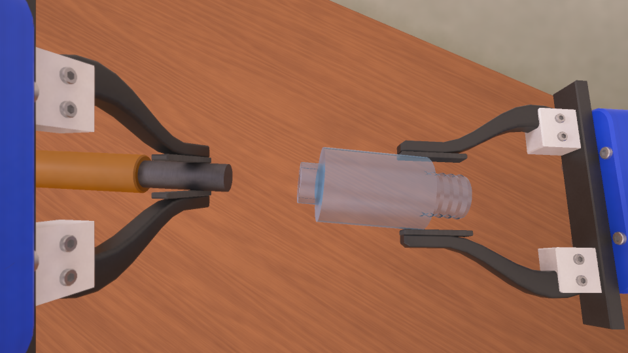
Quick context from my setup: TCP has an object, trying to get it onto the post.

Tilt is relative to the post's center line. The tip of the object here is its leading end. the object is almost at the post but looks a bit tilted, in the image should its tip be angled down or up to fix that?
its tip should be angled down.
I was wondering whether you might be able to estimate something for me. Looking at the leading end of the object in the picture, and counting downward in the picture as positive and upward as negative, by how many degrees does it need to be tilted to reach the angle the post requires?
+2.4°
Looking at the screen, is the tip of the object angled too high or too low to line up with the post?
Too high
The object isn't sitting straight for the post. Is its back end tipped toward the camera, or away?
Away
